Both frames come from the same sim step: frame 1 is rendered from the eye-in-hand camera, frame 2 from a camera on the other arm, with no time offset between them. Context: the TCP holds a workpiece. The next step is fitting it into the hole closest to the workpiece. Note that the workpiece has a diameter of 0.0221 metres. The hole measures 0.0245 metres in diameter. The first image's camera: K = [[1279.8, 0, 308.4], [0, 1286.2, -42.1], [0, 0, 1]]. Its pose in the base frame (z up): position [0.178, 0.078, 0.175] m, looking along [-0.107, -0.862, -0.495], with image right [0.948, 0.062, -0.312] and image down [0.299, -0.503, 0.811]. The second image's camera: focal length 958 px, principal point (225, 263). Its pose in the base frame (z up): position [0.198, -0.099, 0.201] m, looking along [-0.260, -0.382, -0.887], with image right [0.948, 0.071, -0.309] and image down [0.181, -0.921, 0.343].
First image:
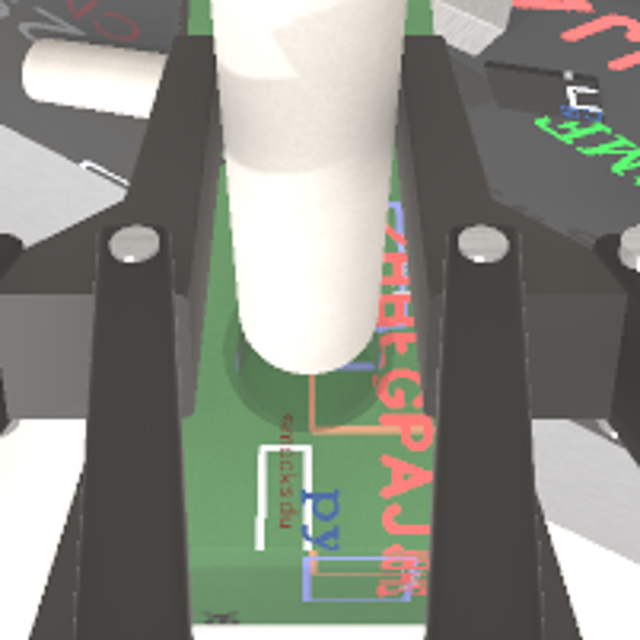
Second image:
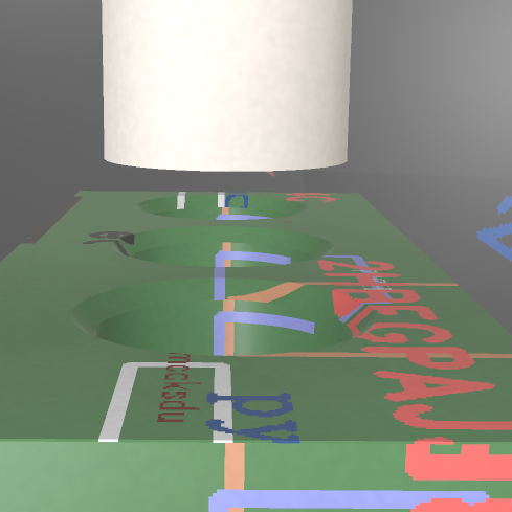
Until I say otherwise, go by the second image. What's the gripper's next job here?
It's lined up and straight, so slide it straight in.
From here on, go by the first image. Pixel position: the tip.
(308, 306)
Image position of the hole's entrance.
(308, 346)
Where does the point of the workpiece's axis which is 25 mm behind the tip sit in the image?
(308, 227)
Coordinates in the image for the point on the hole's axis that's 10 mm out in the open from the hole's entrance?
(308, 319)
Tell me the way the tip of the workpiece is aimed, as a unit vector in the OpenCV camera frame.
[0.00, 0.66, 0.75]
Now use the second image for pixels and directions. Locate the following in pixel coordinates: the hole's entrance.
(224, 310)
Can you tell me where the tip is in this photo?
(225, 158)
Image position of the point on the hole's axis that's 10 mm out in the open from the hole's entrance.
(225, 205)
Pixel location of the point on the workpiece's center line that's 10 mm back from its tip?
(226, 46)
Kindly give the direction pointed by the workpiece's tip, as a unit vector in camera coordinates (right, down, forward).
[-0.01, 0.98, 0.20]
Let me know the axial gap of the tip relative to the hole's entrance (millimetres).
14.4
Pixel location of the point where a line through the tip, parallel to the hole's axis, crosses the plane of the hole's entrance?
(224, 310)
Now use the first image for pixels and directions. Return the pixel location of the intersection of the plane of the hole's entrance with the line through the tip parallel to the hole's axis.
(308, 345)
